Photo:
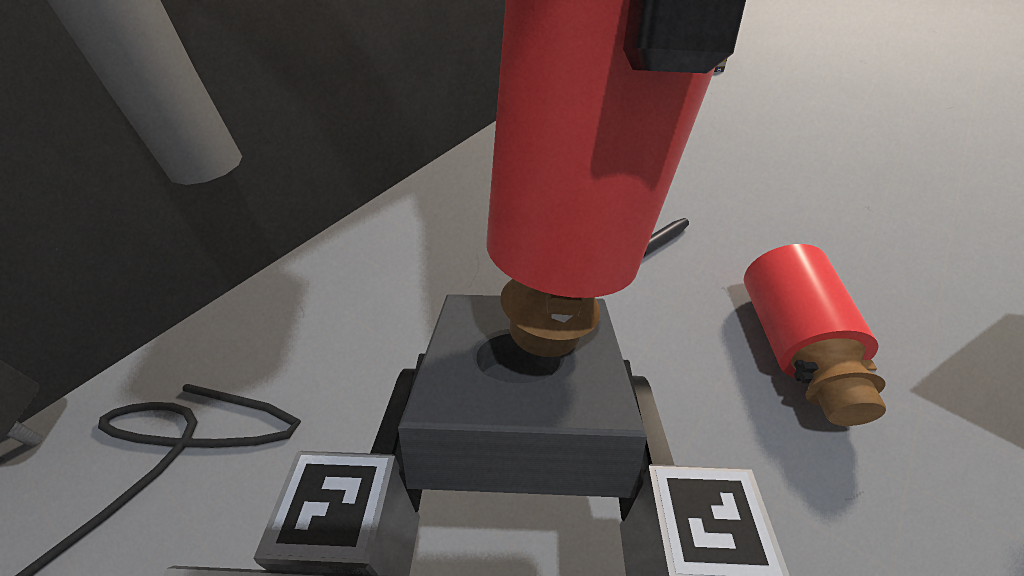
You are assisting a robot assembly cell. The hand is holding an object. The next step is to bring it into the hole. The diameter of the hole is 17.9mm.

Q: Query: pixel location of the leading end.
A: [543, 332]

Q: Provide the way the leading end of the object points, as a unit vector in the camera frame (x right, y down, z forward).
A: [-0.12, 0.79, 0.60]

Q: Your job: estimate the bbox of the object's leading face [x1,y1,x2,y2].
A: [510, 310, 576, 357]

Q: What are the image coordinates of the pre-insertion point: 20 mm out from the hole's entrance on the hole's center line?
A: [520, 267]

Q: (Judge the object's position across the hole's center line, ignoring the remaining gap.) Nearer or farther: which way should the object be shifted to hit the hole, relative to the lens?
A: Nearer

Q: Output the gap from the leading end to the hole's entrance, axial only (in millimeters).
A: 1.7

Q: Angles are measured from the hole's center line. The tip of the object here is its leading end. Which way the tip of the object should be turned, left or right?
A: It should be turned to the right.

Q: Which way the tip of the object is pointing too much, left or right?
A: It points too much to the left.

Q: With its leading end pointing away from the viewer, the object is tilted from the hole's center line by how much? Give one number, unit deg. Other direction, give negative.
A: 9.4

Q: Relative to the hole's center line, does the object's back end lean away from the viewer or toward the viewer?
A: Toward

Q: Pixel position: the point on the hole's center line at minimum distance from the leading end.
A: [518, 346]

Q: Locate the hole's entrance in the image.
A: [518, 353]
